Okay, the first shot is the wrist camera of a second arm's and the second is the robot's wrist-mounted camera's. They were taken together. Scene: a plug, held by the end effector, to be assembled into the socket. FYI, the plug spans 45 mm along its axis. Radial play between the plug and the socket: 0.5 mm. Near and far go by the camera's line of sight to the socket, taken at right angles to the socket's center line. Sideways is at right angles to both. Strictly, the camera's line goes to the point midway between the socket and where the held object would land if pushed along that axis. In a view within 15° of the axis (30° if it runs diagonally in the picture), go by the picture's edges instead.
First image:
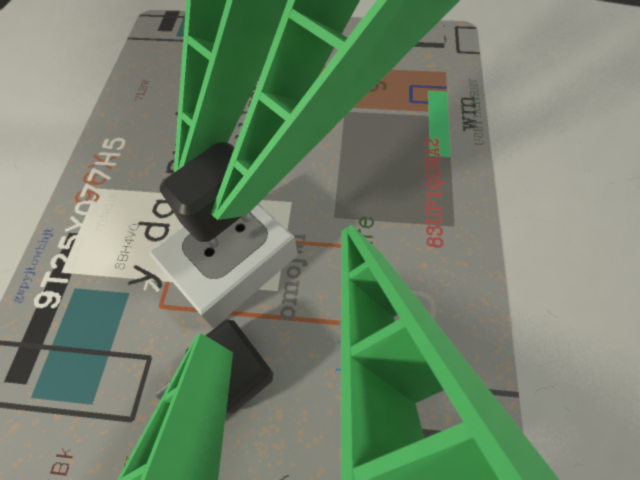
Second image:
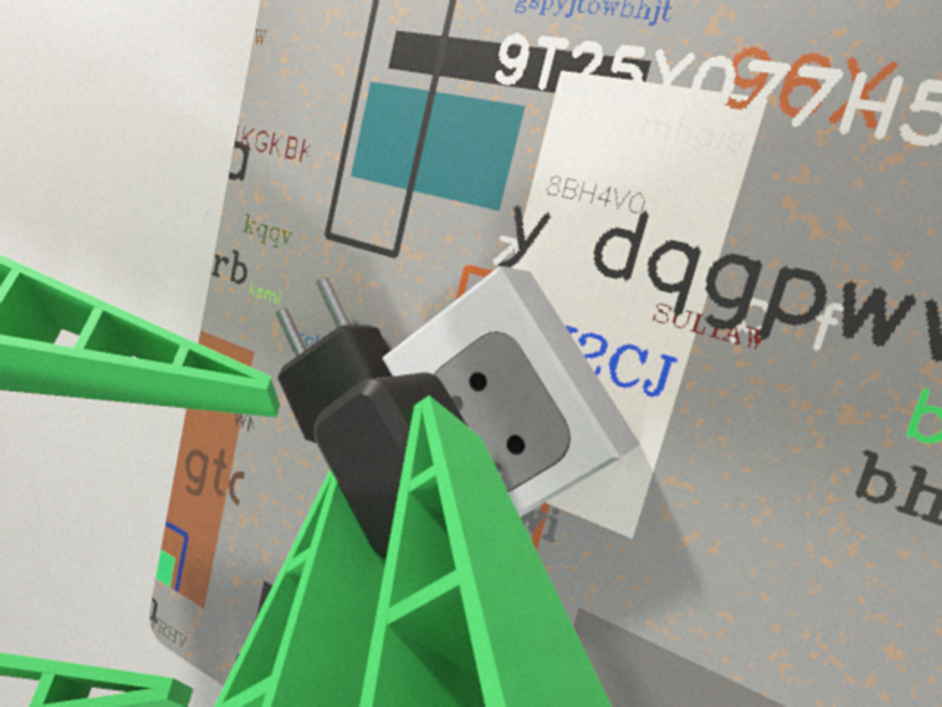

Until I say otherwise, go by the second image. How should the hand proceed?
Move the plug 0.004 m toward the top of the picture and 0.003 m nearer to the camera. Then guide it straight in.
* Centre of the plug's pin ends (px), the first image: [230, 231]
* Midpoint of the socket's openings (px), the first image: [225, 239]
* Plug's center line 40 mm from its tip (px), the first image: [207, 180]
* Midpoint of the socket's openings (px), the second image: [496, 413]
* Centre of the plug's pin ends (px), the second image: [475, 436]
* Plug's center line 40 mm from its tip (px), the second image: [385, 467]
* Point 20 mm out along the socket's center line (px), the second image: [461, 423]
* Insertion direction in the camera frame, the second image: [0.44, -0.05, 0.89]
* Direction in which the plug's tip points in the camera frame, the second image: [0.44, -0.05, 0.89]
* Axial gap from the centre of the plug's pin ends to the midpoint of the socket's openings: 0.009 m
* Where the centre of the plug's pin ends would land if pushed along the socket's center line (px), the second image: [491, 430]
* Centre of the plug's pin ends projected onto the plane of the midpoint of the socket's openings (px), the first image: [235, 240]
